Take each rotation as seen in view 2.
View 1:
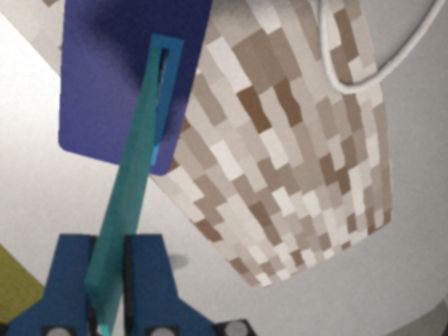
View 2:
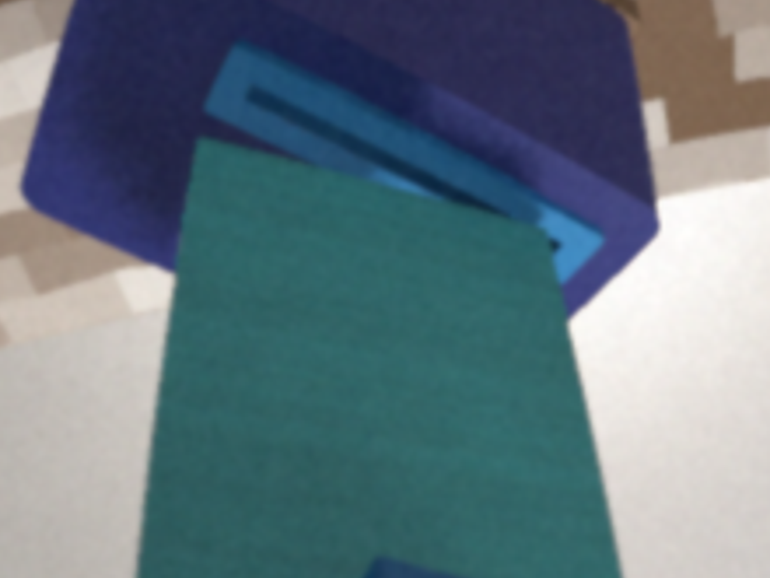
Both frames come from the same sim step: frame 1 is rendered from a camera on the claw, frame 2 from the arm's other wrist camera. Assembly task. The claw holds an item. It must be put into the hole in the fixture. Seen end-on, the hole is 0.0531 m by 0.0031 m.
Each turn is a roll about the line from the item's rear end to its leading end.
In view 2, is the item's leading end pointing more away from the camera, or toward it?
away
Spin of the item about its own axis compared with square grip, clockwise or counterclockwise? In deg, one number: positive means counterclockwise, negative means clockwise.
+2
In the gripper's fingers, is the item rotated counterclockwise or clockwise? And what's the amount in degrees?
2° counterclockwise
